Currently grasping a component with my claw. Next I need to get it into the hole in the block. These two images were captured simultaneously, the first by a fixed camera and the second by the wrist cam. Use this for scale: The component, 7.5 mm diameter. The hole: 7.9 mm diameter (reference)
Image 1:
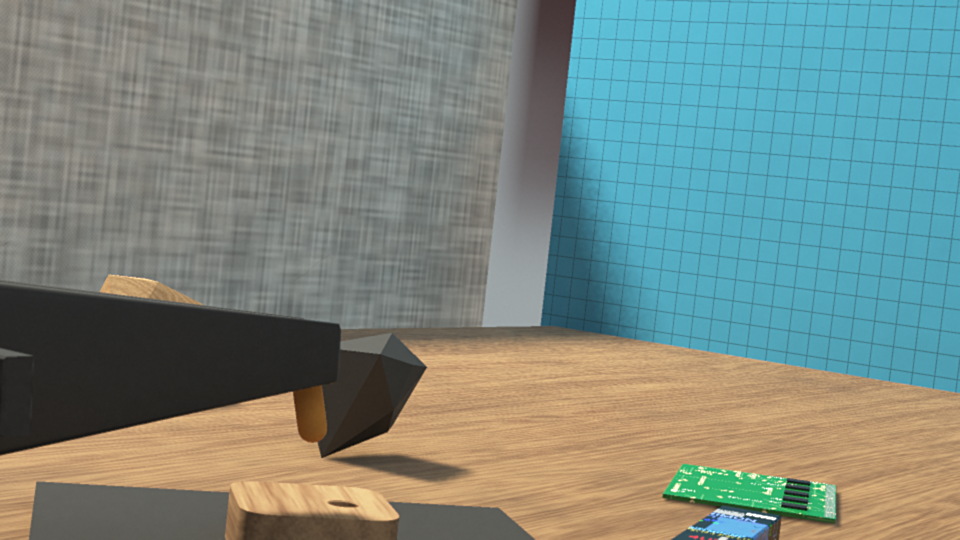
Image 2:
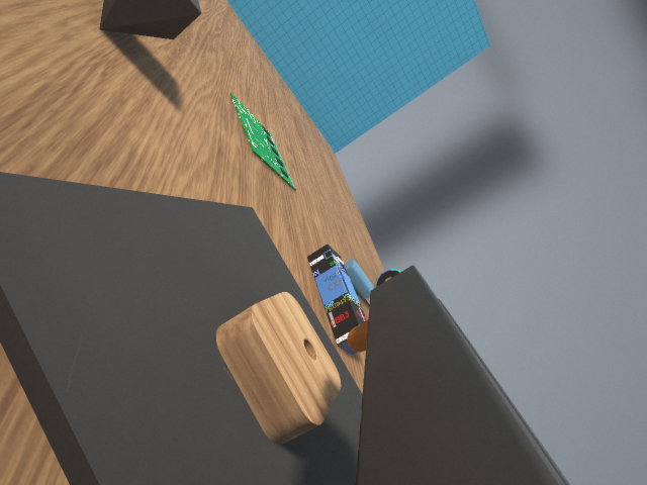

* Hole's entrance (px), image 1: [343, 503]
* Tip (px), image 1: [314, 442]
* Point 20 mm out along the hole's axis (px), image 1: [351, 426]
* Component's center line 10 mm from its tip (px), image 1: [309, 403]
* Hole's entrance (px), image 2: [310, 349]
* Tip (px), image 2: [350, 345]
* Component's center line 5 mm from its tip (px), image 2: [362, 337]
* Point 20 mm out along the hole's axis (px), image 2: [359, 321]
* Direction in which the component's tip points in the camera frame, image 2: [-0.71, 0.56, 0.42]
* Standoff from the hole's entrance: 16 mm
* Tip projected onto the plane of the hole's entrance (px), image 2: [308, 368]
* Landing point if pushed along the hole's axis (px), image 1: [307, 504]

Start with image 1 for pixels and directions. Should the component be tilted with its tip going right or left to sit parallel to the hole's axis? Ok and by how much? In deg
Left, 13 degrees

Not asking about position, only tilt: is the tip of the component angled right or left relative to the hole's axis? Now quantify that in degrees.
Right, 13 degrees

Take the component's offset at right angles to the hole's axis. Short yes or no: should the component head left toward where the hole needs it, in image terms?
No

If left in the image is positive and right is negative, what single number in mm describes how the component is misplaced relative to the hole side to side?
+9 mm

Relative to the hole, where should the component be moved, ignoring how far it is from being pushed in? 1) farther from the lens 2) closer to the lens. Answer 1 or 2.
1

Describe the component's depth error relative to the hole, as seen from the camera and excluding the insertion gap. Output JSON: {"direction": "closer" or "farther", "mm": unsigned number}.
{"direction": "closer", "mm": 5}
